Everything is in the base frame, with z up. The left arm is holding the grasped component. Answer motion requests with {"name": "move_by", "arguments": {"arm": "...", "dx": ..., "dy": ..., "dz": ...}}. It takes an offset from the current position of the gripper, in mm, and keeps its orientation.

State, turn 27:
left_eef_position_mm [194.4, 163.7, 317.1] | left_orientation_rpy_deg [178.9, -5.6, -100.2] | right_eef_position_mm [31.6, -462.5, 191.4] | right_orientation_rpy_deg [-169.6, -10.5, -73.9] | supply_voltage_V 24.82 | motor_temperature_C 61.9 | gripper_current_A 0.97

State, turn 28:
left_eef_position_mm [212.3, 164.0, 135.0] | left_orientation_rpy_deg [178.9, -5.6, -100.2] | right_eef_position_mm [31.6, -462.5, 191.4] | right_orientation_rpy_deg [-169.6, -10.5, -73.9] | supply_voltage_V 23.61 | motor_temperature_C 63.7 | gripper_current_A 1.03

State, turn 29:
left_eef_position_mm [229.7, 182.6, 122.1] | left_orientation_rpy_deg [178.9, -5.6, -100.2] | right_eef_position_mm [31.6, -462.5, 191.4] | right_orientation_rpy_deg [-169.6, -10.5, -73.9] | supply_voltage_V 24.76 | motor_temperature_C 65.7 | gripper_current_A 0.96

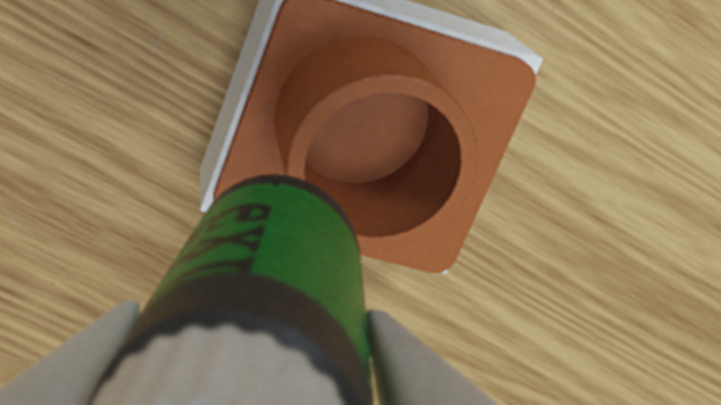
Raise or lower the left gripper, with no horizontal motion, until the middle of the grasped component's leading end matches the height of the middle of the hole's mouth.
{"name": "move_by", "arguments": {"arm": "left", "dx": 0.0, "dy": 0.0, "dz": -41.5}}
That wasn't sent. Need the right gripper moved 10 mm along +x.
{"name": "move_by", "arguments": {"arm": "right", "dx": 10.0, "dy": 0.0, "dz": 0.0}}
